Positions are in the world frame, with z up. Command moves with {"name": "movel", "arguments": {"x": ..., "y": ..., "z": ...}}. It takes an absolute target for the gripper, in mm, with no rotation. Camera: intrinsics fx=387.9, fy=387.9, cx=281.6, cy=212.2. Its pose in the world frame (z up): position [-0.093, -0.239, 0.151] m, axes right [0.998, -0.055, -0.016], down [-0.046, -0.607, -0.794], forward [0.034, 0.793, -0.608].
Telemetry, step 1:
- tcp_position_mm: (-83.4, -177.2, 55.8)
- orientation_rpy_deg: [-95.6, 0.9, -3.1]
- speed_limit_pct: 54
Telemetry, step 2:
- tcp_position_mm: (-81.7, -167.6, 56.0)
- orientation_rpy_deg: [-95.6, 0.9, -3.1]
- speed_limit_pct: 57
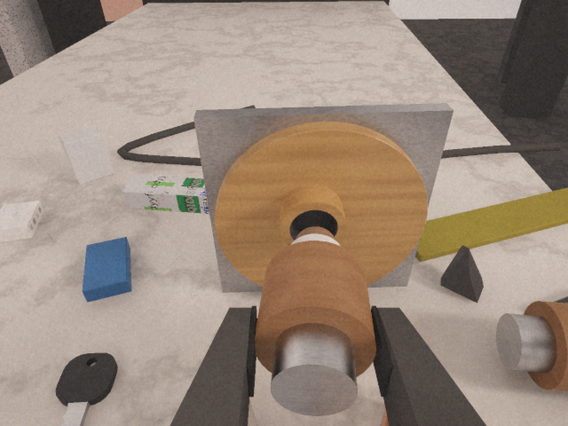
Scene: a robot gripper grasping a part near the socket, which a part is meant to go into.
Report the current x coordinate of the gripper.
-81.7 mm
